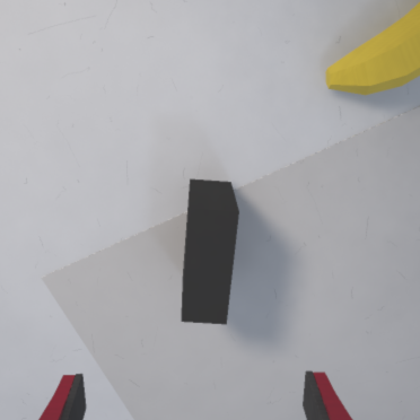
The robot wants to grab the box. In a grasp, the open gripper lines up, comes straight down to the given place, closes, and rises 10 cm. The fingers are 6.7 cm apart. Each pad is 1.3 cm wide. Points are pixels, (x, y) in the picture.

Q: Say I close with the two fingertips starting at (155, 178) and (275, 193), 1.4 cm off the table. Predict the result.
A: It's held firmly, and lifts cleanly.
